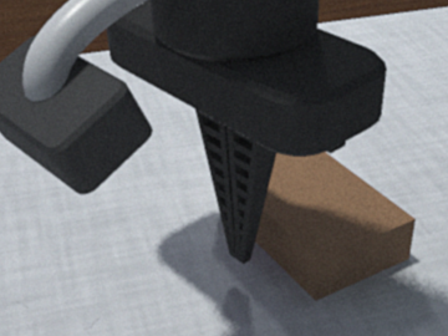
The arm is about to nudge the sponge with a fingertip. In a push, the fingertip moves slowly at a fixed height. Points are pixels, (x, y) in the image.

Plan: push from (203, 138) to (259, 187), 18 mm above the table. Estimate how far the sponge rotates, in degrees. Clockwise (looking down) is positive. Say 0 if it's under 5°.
-9
